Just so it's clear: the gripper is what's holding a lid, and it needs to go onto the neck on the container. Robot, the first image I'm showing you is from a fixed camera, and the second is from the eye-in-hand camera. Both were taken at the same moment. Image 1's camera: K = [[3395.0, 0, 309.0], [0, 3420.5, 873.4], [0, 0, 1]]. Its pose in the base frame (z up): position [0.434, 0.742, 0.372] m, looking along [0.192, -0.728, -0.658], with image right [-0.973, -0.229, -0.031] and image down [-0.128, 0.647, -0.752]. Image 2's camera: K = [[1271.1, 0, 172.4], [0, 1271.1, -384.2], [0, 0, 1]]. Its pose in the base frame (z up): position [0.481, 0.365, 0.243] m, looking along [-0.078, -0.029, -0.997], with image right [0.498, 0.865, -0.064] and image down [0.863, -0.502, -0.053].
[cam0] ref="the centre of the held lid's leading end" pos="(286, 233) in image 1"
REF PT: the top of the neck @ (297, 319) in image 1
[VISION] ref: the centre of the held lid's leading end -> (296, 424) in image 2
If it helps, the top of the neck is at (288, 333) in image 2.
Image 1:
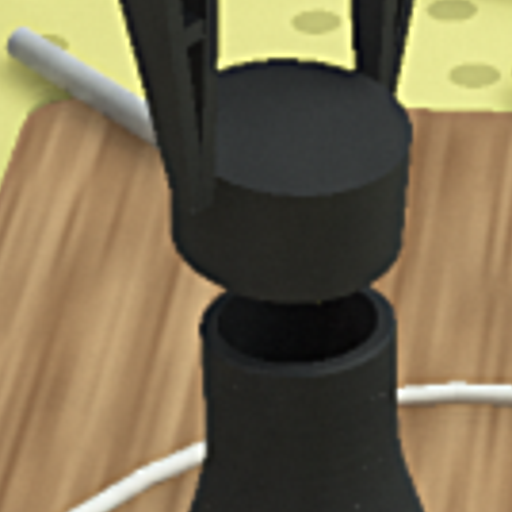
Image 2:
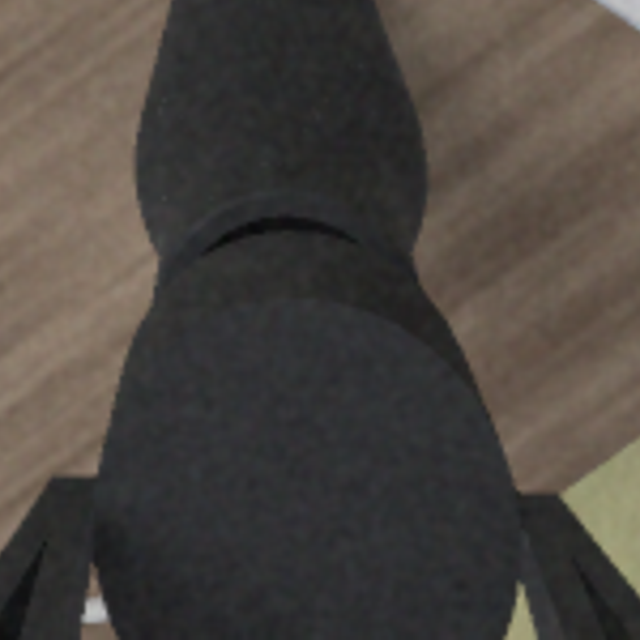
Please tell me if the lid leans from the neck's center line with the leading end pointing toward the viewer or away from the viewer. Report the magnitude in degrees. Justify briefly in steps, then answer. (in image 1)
Leading end at (286, 233)
10 mm back along its center line: (290, 173)
If it were straight, that would be at (284, 169)
The difference has a component of 3.1 px toward the viewer
At about 3.64 px/mm, that's 3.1 / 3.64 = 0.9 mm
Its back end leans asin(0.9 / 10) = 5° that way, so its leading end points away from the viewer
Final answer: 5° away
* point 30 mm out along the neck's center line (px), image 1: (290, 131)
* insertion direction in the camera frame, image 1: [0.03, 0.75, 0.66]
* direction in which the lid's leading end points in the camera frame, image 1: [-0.05, 0.69, 0.72]
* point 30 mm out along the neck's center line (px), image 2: (299, 529)
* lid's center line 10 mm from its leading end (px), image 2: (300, 479)
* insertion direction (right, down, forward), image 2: [0.06, 0.05, 1.00]
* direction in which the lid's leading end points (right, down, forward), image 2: [0.06, 0.17, 0.98]
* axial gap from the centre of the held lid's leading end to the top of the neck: 13.8 mm
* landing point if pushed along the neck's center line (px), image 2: (292, 345)
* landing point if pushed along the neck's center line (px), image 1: (290, 317)
